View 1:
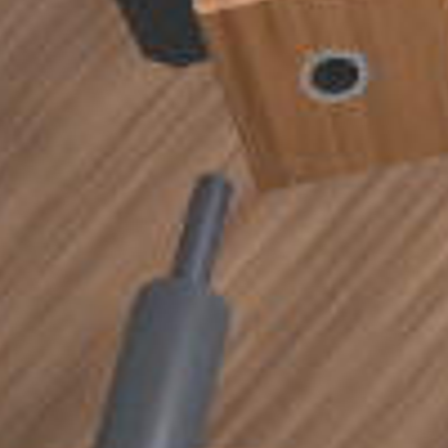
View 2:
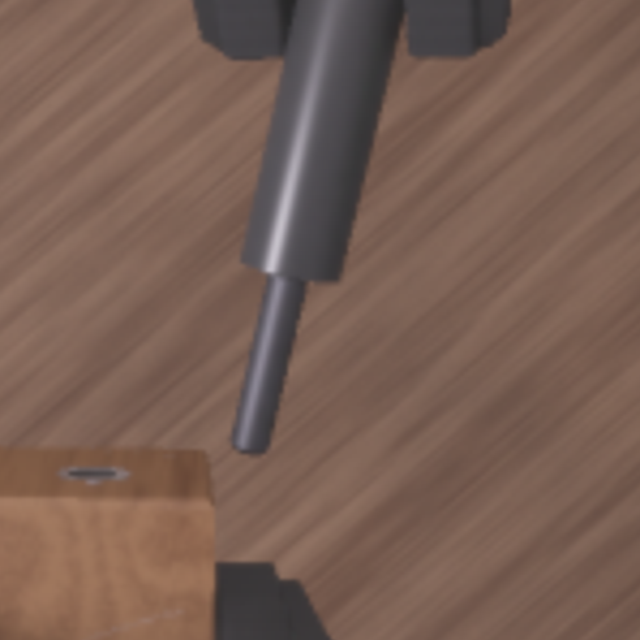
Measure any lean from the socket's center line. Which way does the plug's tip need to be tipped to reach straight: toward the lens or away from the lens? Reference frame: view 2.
Toward the lens, by 3°.
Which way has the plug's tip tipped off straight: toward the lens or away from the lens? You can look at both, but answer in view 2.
Away from the lens, by 3°.
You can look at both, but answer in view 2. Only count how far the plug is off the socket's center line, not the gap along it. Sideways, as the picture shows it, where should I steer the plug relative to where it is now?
Further left
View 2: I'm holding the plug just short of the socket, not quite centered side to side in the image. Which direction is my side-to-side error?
Rightward.
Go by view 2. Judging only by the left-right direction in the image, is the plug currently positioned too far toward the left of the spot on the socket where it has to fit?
No
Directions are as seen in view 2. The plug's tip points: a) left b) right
a
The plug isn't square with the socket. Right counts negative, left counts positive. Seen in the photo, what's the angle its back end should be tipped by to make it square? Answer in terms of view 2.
11°
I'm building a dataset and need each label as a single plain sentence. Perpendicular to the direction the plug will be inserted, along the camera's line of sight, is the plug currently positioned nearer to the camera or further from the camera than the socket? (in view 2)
It is positioned further from the camera.
